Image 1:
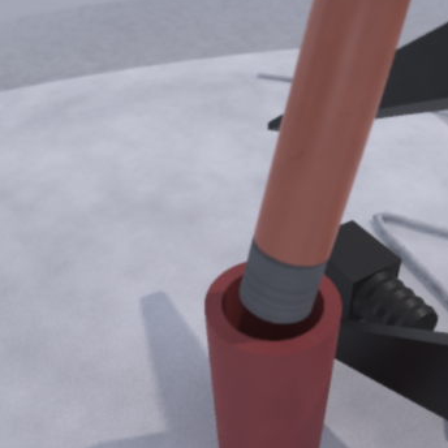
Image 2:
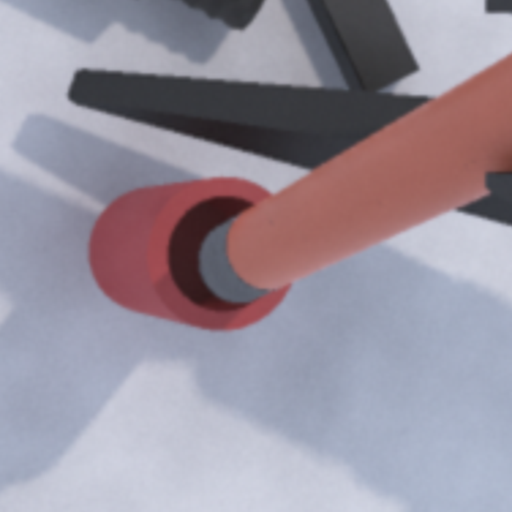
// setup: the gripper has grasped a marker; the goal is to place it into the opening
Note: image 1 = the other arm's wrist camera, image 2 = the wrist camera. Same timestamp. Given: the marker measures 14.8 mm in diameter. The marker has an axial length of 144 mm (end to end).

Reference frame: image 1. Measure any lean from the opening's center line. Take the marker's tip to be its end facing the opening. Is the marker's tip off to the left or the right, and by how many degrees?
The left, 12°

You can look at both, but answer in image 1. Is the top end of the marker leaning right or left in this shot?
Right.

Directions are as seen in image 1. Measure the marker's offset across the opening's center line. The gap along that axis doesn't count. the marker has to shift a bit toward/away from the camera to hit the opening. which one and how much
away, 2.3 mm

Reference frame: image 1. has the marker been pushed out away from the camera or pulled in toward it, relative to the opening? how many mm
pulled in toward the camera, 2.3 mm

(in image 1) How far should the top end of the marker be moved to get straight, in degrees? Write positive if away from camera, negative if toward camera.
-7°

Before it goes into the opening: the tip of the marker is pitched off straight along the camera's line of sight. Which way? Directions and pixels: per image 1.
Toward the lens
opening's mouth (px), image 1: (273, 302)
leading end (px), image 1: (274, 302)
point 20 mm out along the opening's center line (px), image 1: (275, 224)
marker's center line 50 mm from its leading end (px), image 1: (345, 57)
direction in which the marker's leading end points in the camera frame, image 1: [-0.22, 0.85, 0.48]
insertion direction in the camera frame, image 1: [-0.01, 0.80, 0.59]
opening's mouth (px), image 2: (224, 253)
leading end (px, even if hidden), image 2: (236, 263)
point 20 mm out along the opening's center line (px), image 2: (255, 254)
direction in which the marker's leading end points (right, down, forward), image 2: [-0.52, 0.29, 0.80]
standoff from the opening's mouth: 2.4 mm
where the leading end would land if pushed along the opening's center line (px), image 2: (232, 263)
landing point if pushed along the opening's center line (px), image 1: (274, 310)
